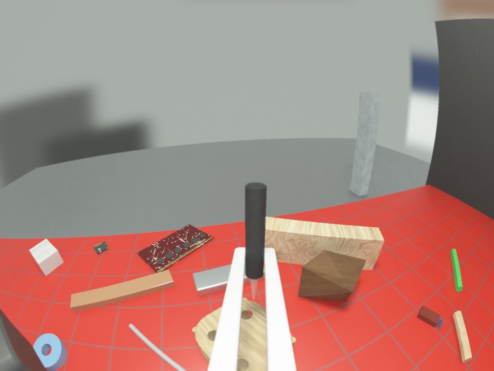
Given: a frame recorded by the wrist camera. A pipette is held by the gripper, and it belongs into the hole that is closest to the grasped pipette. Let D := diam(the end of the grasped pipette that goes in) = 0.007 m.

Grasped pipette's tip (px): [253, 299]
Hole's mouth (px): [246, 314]
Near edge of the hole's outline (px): [246, 319]
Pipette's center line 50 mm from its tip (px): [255, 239]
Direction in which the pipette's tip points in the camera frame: [0.00, 0.97, 0.26]
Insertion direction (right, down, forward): [0.01, 0.93, 0.38]
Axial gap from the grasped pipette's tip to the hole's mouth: 20.9 mm
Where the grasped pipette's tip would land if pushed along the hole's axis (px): [253, 314]
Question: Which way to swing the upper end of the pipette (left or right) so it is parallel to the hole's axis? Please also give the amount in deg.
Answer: Left, 1°
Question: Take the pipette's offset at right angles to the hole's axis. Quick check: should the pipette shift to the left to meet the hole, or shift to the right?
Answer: It should shift to the left.
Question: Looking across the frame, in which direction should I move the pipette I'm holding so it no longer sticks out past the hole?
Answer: To the left.
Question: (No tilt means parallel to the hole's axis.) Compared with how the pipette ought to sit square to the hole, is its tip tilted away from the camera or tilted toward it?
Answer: Toward it
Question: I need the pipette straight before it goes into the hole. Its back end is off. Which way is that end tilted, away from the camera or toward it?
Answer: Away from the camera.
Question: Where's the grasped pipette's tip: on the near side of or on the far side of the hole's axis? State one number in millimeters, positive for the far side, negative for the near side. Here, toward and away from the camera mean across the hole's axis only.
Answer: 0.3
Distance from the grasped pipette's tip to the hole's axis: 5.4 mm
